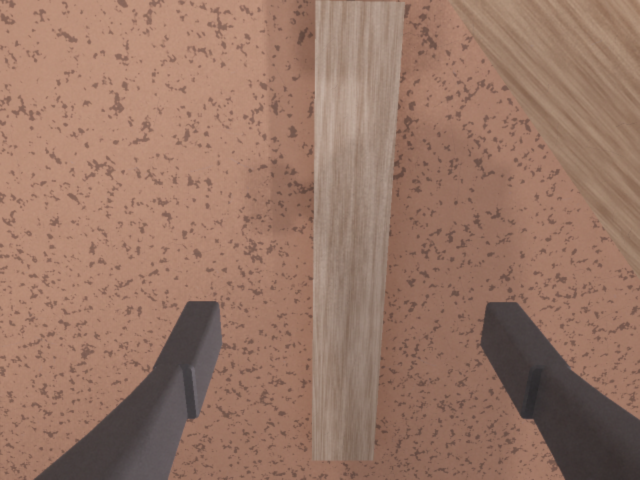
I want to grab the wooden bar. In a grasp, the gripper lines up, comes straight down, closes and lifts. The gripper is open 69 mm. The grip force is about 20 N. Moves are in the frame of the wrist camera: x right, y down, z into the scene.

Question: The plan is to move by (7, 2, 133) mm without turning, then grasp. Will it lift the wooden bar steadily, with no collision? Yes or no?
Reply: No

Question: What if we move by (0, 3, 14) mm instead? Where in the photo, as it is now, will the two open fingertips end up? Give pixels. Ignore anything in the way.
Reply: (231, 323) and (466, 324)

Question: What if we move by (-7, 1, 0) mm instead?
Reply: (192, 325) and (454, 326)
